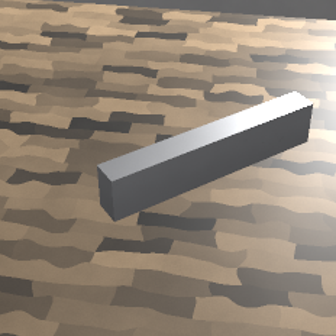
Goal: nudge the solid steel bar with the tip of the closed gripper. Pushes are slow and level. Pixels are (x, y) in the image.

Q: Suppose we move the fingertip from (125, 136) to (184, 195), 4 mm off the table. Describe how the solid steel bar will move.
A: It slides, and turns counterclockwise by about 25° (seen from above).
